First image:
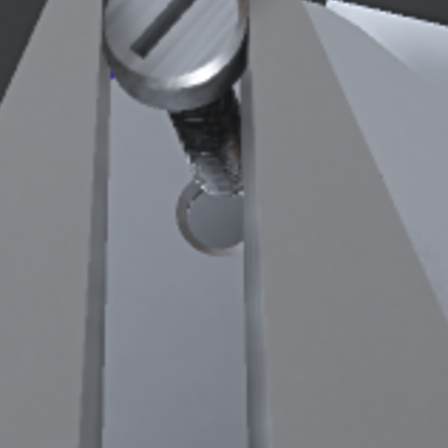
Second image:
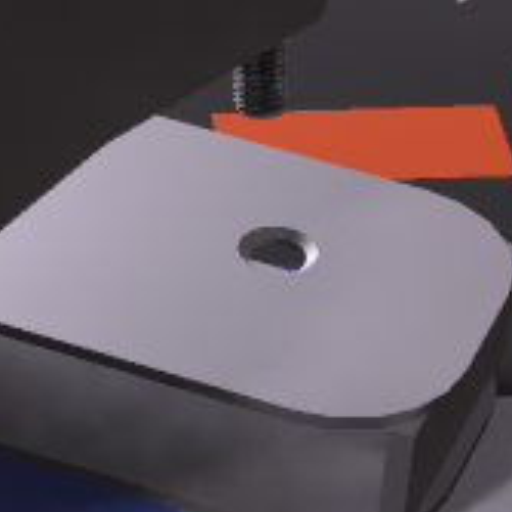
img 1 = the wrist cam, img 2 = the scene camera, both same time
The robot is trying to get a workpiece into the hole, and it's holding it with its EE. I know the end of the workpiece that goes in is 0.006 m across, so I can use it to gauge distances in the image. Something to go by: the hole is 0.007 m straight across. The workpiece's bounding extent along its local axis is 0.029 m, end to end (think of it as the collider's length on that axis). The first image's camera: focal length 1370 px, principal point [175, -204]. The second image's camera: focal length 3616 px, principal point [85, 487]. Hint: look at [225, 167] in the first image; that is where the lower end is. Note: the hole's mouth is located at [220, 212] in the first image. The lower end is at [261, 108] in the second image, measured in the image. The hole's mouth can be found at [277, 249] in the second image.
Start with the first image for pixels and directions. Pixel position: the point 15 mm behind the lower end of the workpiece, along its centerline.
[200, 97]

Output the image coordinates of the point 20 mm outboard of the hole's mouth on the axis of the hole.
[226, 132]

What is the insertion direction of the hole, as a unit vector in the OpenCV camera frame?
[0.00, 0.62, 0.79]

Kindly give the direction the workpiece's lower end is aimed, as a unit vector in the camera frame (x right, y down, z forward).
[0.17, 0.60, 0.78]

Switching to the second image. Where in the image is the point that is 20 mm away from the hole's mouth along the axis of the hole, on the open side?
[291, 108]

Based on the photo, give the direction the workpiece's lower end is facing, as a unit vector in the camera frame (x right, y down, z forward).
[0.03, 0.85, 0.53]

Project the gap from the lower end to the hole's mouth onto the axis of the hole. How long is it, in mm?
20.7 mm

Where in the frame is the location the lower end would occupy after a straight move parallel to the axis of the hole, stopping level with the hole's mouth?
[247, 255]

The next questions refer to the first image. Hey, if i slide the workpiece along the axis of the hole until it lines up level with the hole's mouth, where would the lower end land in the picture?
[219, 248]

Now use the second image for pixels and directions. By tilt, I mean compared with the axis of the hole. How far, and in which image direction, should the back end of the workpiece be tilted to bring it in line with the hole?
5° to the right

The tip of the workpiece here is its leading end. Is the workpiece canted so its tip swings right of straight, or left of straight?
Right

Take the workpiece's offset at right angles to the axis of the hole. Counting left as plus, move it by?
-3.4 mm

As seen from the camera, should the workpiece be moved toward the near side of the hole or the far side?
far

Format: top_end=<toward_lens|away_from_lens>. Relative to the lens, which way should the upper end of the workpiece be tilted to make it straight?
top_end=toward_lens

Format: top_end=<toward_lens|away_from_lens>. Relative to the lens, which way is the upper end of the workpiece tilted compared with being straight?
top_end=away_from_lens
